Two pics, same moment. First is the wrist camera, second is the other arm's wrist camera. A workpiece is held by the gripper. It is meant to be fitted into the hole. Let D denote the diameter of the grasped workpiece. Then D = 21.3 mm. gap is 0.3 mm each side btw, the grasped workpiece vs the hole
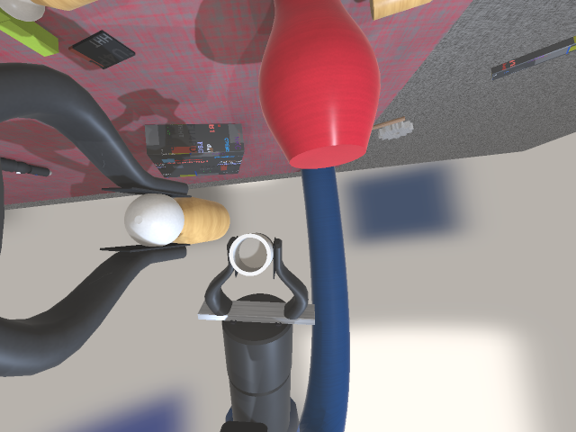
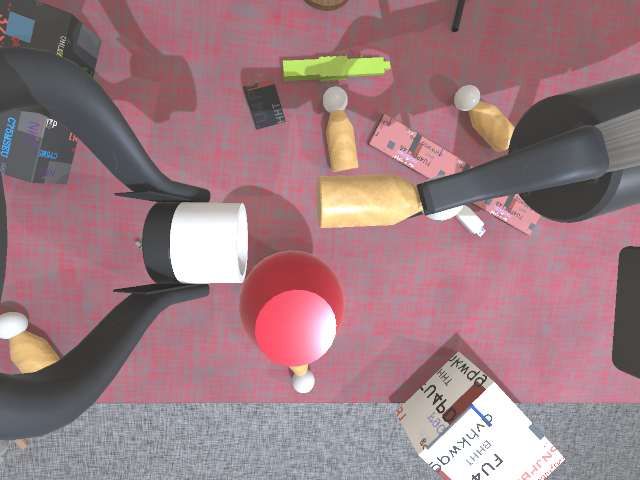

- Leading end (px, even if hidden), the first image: (211, 220)
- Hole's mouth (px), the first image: (249, 254)
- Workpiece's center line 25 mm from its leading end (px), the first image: (190, 220)
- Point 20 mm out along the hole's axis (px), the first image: (243, 258)
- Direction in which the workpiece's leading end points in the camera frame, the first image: [0.10, 0.02, 0.99]
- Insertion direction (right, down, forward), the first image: [0.05, 0.04, 1.00]
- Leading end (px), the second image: (318, 202)
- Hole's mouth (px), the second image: (242, 243)
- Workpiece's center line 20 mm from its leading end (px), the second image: (366, 200)
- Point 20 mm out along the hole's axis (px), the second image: (302, 243)
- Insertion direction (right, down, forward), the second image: [-0.99, -0.01, -0.10]
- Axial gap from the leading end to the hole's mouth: 27.6 mm
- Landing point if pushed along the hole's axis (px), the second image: (250, 201)
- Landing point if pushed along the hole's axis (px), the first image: (225, 221)
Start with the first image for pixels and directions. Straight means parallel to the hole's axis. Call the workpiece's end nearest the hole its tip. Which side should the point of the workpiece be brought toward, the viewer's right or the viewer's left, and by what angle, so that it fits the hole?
The viewer's left, 3°
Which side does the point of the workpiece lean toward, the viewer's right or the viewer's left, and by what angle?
The viewer's right, 3°
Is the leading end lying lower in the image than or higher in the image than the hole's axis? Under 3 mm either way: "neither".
Higher
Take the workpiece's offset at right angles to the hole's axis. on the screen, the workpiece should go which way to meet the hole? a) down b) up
a
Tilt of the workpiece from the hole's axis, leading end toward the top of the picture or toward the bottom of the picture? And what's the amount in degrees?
Up, 1 deg
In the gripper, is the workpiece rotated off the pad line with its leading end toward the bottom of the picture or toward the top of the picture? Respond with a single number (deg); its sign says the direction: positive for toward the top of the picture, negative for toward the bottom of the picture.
0
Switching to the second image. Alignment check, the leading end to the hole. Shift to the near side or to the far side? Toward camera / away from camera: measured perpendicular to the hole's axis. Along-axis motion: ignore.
Near side
